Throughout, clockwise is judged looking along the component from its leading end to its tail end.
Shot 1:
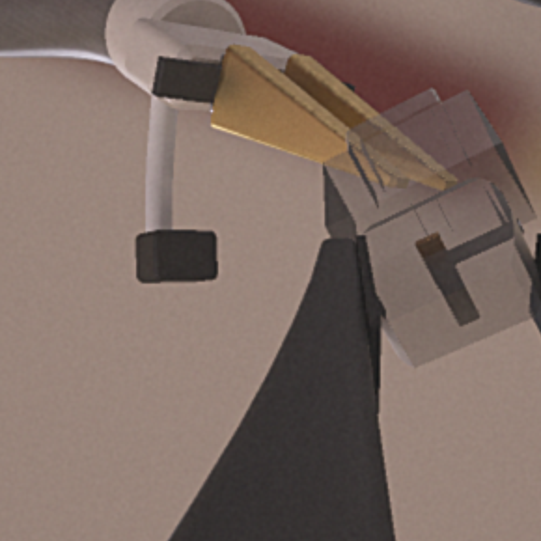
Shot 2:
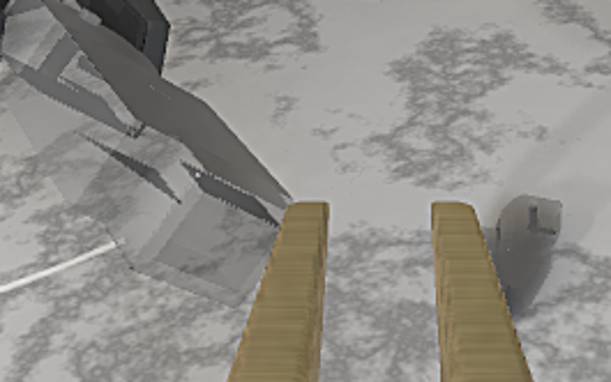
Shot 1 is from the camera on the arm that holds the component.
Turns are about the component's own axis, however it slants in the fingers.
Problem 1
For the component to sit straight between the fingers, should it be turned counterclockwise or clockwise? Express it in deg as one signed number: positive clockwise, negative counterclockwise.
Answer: -27

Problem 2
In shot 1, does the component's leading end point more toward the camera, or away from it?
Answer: Away

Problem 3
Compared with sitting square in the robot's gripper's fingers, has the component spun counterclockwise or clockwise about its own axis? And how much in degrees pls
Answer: Clockwise, 27°
